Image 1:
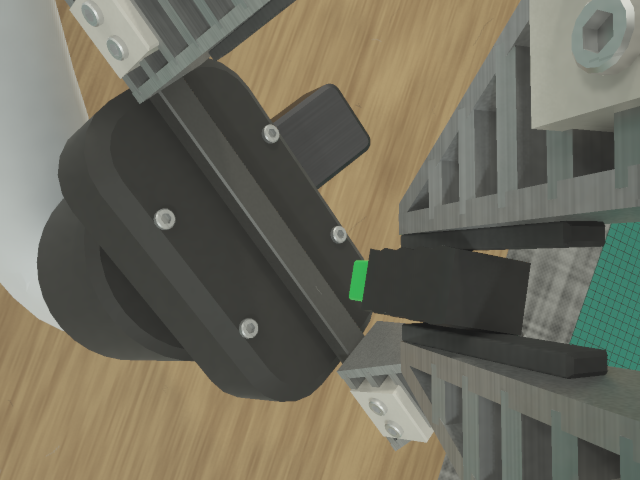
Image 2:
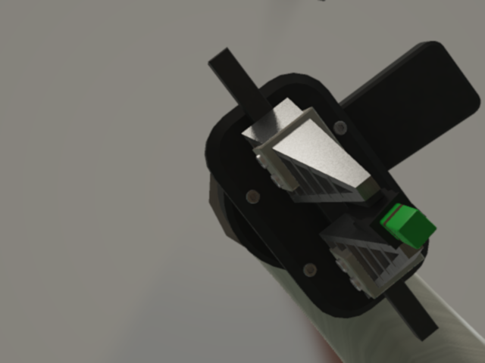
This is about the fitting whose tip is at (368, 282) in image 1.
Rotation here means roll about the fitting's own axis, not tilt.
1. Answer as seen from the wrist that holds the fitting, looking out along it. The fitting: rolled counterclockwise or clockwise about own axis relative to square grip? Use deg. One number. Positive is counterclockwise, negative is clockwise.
-10
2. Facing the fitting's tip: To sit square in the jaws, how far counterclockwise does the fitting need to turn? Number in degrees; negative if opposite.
-10
